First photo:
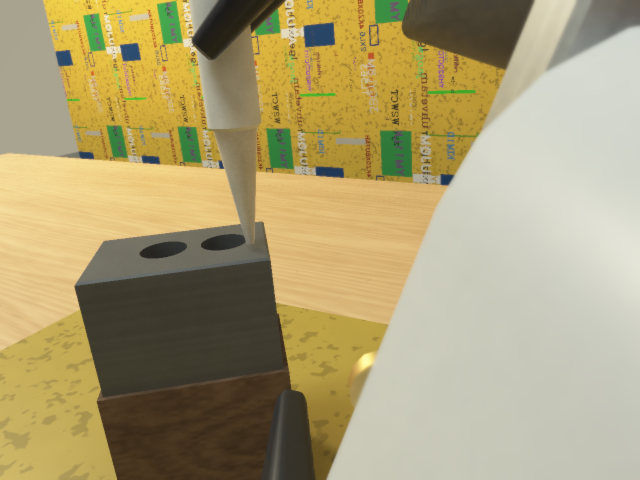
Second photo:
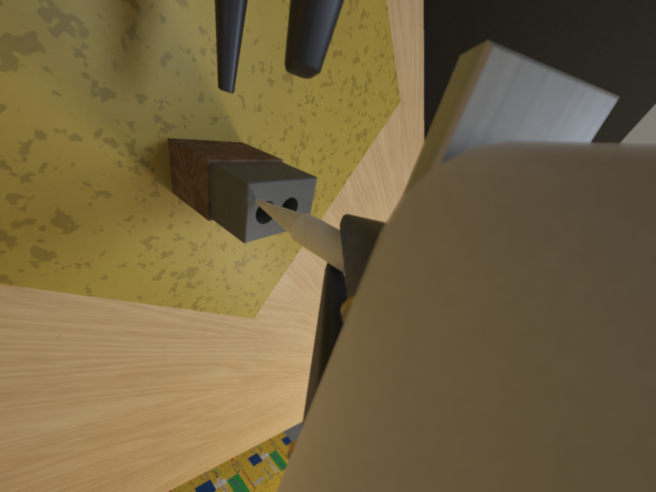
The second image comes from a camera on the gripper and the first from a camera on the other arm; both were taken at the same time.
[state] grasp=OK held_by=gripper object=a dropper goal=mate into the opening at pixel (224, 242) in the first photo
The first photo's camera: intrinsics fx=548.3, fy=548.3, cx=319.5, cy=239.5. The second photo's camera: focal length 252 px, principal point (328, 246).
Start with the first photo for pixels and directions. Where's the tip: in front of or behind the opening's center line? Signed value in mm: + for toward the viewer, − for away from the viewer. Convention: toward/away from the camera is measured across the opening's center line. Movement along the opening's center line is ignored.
8.7
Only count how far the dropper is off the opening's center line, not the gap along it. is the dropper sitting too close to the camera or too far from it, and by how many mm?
too close to the camera, 8.7 mm
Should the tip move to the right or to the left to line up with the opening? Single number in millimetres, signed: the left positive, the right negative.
7.4
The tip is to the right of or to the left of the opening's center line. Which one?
right
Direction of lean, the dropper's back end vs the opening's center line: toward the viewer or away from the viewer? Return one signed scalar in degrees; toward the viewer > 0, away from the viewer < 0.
0
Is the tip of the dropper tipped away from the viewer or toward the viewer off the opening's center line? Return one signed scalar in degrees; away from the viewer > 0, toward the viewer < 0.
0
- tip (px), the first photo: (250, 243)
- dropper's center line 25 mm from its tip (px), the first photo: (238, 155)
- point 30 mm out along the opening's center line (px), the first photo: (208, 140)
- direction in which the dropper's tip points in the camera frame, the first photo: [0.08, 0.94, 0.34]
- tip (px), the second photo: (257, 201)
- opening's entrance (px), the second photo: (266, 212)
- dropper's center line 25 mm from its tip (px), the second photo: (290, 220)
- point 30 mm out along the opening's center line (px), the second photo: (304, 236)
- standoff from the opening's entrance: 1.6 mm
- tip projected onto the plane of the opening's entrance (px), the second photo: (255, 199)
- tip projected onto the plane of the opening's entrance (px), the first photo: (251, 248)
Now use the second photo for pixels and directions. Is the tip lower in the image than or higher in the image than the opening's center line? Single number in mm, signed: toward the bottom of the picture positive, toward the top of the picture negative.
-2.9
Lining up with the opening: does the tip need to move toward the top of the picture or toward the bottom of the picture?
down
